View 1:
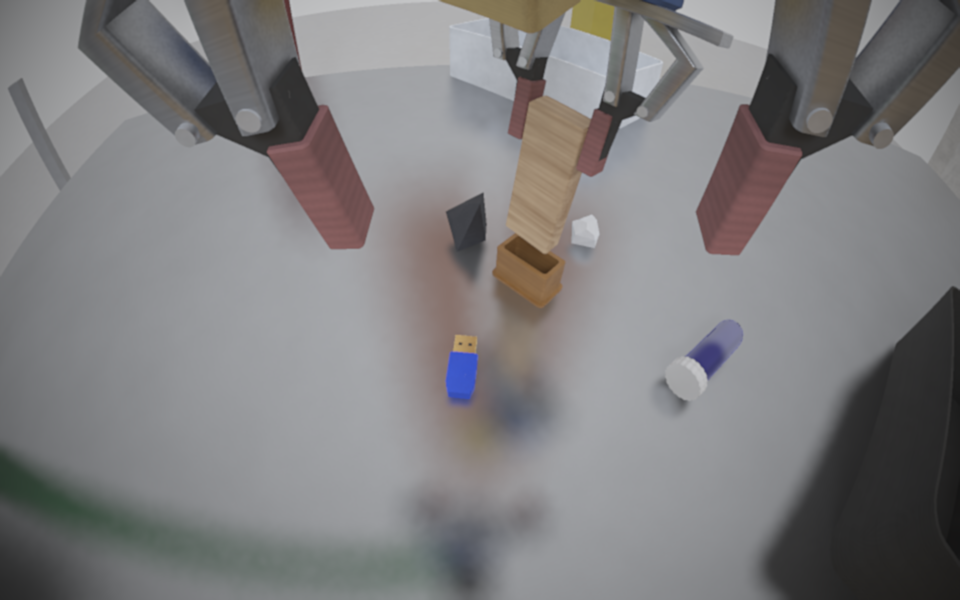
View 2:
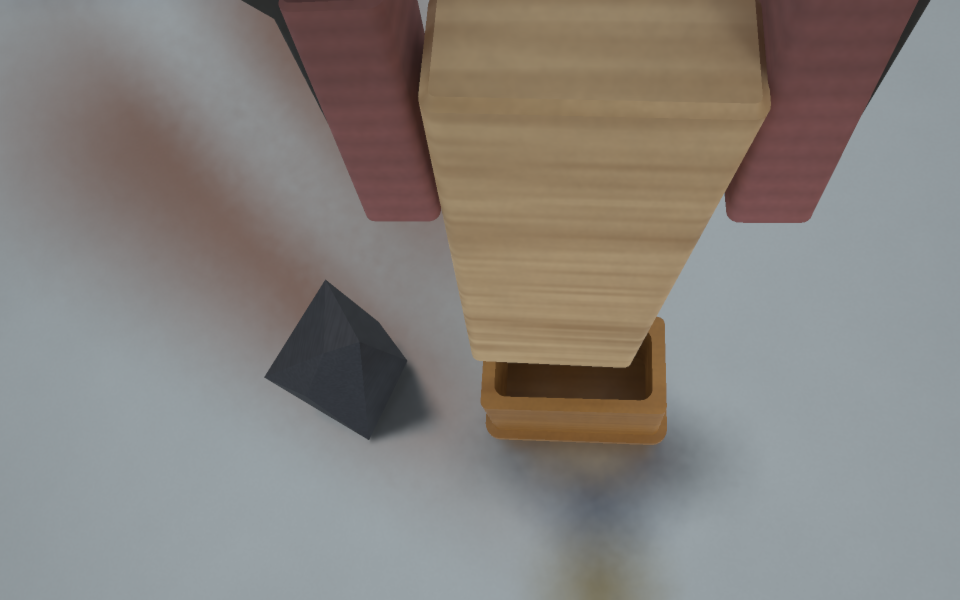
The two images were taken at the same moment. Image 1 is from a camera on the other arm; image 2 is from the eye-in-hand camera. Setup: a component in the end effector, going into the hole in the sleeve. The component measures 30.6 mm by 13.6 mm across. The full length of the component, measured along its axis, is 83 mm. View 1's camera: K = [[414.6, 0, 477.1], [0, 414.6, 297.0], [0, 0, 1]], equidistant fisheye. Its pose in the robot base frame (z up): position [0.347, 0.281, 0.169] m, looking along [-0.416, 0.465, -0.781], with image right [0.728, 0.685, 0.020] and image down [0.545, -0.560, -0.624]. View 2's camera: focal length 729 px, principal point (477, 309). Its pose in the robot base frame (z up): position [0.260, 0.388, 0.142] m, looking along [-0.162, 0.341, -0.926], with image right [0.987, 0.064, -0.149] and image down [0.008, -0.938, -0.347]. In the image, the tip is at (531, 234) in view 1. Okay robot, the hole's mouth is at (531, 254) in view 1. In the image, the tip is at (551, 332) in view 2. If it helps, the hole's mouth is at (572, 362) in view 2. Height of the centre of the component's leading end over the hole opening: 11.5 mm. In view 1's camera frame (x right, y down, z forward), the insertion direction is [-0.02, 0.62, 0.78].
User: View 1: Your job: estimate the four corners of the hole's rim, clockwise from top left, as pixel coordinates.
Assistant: (502, 247), (518, 234), (560, 261), (545, 275)

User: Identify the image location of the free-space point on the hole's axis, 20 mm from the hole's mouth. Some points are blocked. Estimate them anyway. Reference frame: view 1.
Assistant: (535, 229)

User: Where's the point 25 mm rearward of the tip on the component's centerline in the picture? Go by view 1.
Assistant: (539, 203)

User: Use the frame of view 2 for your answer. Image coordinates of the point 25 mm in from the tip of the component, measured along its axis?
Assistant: (558, 285)

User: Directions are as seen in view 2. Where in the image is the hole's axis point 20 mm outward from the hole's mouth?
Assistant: (569, 332)

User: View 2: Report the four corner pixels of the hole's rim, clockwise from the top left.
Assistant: (497, 326), (651, 328), (652, 400), (493, 396)

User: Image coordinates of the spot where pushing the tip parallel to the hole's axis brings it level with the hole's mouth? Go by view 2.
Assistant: (554, 349)

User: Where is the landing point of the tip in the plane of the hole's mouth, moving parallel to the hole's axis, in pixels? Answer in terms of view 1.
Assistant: (529, 248)

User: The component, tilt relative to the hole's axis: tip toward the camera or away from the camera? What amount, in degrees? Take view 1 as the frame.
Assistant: 3.4° away

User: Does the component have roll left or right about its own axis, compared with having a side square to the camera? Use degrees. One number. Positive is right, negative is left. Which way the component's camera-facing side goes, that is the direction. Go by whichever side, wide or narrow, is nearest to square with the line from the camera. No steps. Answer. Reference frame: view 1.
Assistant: -27.7

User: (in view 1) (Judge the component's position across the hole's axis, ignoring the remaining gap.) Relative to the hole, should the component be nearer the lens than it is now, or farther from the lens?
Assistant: Nearer

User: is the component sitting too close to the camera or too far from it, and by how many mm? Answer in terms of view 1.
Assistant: too far from the camera, 4.3 mm

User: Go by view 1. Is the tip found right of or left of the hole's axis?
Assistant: Left

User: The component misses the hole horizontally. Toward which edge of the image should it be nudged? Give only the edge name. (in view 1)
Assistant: right

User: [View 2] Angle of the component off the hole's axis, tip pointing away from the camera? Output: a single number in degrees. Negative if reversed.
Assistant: 1.4
